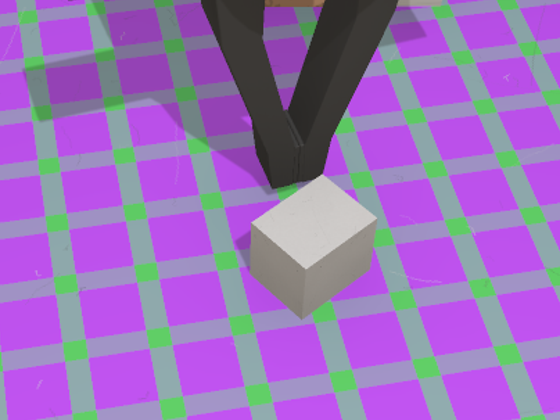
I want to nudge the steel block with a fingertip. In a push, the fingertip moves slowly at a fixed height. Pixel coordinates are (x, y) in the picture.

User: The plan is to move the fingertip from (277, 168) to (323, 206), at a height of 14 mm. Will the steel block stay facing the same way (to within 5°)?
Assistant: No.
